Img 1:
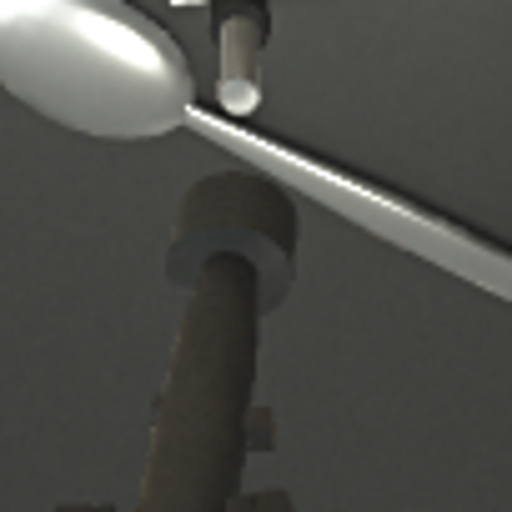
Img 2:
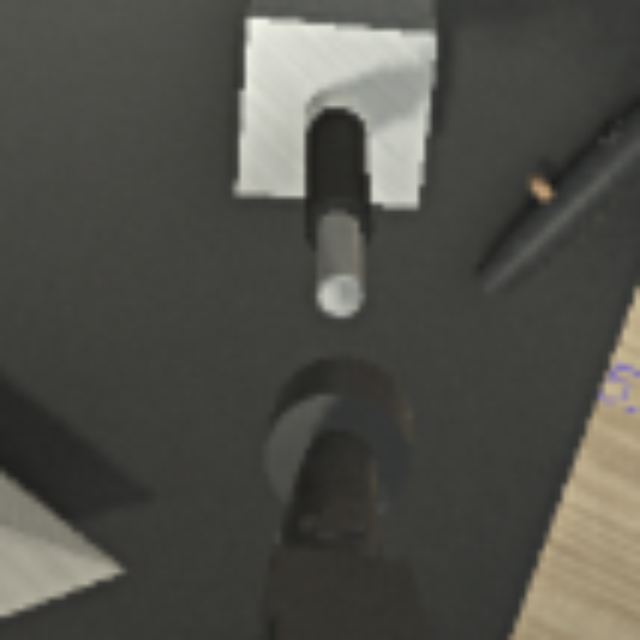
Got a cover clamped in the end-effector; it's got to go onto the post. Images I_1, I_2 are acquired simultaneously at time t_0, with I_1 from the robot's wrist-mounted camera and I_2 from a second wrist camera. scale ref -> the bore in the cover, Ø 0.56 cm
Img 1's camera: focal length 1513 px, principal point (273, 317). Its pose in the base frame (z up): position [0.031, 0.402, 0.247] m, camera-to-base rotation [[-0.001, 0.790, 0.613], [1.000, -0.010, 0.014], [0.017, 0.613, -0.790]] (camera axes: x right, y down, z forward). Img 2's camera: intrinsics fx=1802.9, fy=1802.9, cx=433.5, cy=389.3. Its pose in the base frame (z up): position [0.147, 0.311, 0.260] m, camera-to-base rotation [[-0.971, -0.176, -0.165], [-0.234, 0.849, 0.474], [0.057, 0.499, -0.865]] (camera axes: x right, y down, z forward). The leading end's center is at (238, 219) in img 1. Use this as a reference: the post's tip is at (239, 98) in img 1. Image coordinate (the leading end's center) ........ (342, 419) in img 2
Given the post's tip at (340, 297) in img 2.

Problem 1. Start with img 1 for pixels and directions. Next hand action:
Tilt the cover's rear end 6 deg right and 4 deg toward the camera, pivoting on its leading end. Then push it straight on.
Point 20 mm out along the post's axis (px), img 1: (239, 184)
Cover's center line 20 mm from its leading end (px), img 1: (217, 340)
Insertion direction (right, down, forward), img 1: [-0.02, -0.61, 0.79]
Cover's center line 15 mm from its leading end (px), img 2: (335, 486)
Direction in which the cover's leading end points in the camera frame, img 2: [-0.01, -0.39, 0.92]
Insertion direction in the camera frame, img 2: [-0.06, -0.50, 0.86]
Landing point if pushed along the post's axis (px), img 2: (339, 296)
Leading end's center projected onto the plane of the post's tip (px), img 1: (238, 99)
